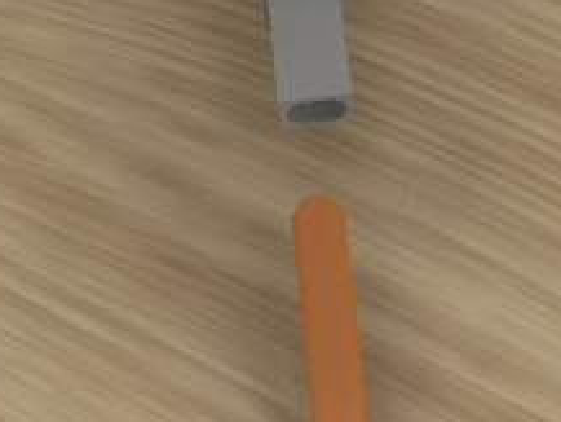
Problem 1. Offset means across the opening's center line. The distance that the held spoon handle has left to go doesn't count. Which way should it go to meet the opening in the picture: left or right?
Right
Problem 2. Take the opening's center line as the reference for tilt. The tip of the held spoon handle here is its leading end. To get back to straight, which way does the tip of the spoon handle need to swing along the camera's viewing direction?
Away from the camera
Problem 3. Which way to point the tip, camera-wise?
Away from the camera.
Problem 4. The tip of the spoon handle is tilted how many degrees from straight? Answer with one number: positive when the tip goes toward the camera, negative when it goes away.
+6°
